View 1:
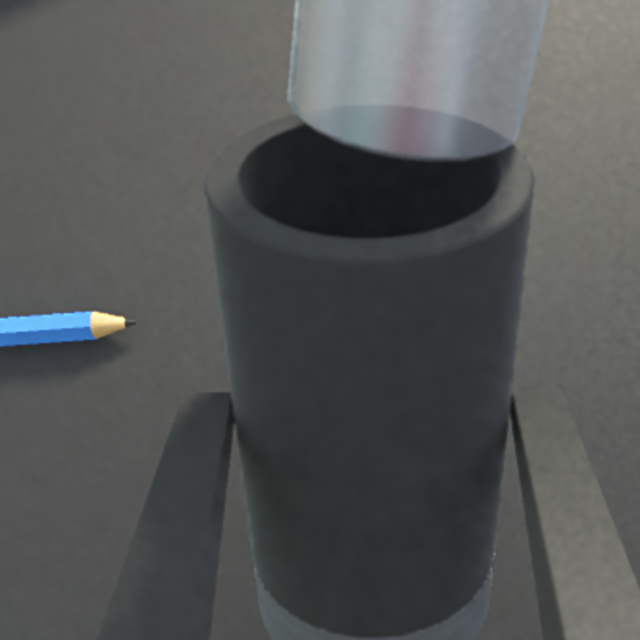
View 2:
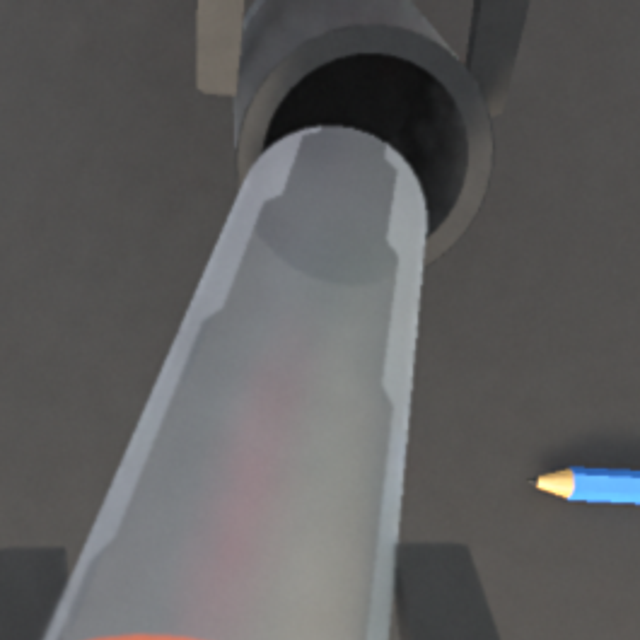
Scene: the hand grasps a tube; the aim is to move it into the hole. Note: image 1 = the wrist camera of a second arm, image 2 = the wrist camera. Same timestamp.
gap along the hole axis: 2.7 mm
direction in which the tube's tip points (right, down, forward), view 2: [0.15, -0.54, 0.83]
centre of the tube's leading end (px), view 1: [403, 118]

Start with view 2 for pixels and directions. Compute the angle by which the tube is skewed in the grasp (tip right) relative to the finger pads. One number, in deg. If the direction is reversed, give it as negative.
9
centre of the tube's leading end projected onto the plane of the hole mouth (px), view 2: [329, 215]

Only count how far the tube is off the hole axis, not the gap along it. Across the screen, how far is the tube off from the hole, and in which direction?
7.3 mm to the left

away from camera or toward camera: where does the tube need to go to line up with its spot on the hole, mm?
toward camera, 6.0 mm

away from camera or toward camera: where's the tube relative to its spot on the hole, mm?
away from camera, 6.0 mm
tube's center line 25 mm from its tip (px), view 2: [315, 281]
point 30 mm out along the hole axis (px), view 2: [385, 216]
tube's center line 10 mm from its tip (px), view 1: [416, 35]
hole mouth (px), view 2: [364, 161]
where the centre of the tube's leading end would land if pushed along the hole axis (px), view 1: [402, 139]
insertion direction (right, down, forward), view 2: [0.00, -0.49, 0.87]
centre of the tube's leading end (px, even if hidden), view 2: [331, 220]
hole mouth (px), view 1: [369, 171]

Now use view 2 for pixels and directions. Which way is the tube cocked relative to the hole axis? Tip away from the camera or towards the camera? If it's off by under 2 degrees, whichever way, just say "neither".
neither

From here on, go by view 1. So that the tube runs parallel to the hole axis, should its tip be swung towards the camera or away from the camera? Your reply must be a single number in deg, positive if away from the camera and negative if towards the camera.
5

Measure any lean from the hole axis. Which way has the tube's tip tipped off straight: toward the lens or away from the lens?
Toward the lens, by 5°.

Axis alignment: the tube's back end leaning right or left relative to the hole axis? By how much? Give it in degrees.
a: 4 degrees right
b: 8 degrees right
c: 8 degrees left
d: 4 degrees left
b

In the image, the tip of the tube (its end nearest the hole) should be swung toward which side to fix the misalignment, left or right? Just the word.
right
